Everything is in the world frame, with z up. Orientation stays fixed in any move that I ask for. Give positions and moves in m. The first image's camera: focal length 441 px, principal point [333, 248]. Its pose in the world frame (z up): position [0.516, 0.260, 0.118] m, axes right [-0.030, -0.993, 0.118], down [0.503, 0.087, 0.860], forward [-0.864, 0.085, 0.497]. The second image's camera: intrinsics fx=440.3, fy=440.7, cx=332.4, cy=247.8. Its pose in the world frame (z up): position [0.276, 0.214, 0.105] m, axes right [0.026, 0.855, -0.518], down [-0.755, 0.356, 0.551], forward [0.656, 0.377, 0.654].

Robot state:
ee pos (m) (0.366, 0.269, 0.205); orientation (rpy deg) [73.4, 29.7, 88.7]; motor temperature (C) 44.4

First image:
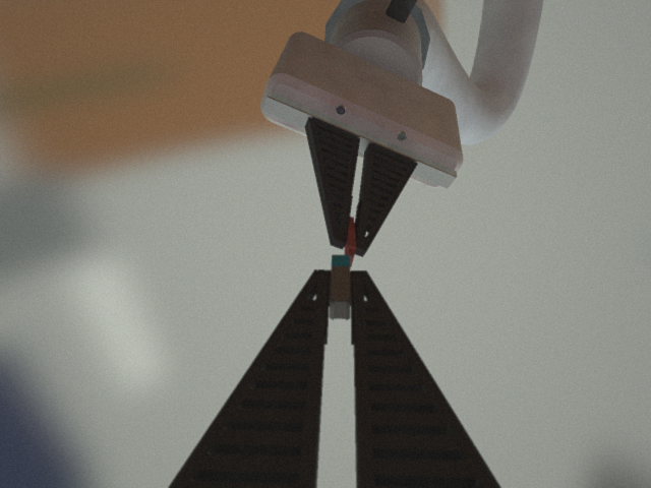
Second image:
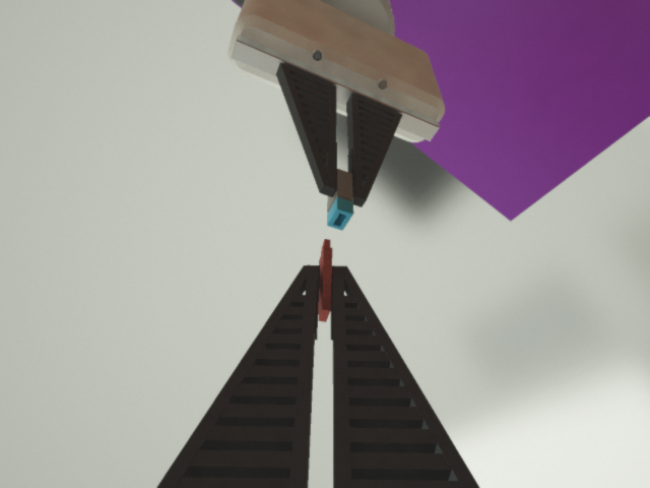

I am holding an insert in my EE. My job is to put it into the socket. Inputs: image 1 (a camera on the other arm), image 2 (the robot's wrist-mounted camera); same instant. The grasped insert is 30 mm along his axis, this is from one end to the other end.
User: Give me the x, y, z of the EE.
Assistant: (0.366, 0.269, 0.205)

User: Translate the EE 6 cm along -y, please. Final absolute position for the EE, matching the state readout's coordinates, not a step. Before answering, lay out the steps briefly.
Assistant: Now at (0.366, 0.269, 0.205)
Move by (0.000, -0.060, 0.000)
x: 0.366 + 0.000 = 0.366
y: 0.269 - 0.060 = 0.209
z: 0.205 + 0.000 = 0.205
So: (0.366, 0.209, 0.205)

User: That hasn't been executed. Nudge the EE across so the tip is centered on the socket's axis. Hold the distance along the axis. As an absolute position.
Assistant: (0.366, 0.272, 0.200)
